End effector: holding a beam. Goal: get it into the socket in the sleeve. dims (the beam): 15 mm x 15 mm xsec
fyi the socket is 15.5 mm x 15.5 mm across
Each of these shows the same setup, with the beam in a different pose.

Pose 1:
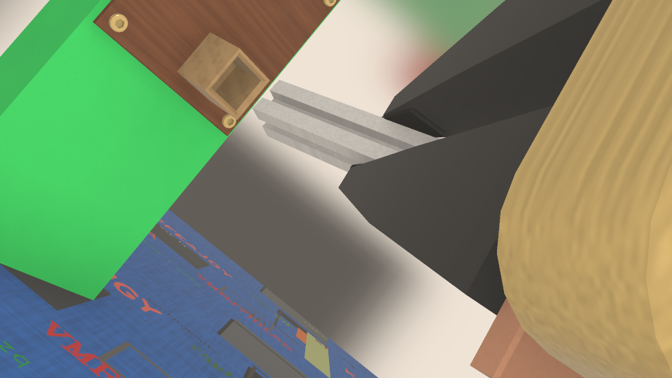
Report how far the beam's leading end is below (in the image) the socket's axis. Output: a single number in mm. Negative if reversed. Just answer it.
0
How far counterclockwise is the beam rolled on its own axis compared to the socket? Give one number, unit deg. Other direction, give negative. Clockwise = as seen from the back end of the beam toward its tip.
-13
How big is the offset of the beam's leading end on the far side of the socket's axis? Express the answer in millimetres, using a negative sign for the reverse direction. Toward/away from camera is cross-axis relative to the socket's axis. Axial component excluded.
3
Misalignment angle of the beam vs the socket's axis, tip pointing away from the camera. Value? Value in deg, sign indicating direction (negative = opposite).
-7
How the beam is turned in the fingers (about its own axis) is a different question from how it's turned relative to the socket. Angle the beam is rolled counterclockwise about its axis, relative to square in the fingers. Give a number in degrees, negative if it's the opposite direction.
-13

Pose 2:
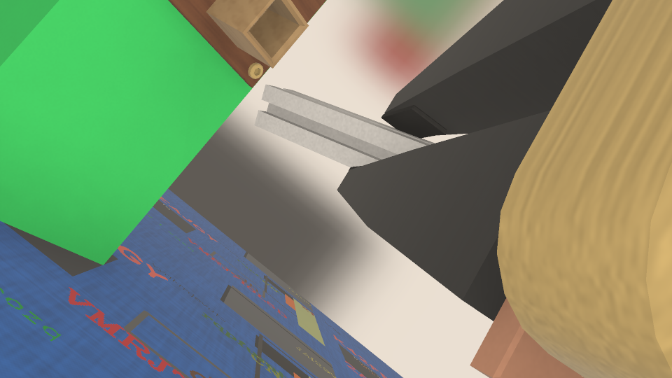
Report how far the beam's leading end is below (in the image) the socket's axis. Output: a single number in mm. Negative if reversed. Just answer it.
24
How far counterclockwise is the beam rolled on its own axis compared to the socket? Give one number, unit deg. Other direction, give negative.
26
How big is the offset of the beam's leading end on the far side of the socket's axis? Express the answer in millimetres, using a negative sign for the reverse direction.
14
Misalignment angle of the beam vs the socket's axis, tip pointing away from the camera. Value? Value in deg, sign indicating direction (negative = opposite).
-3
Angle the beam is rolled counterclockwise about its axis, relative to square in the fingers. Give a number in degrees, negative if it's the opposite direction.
26
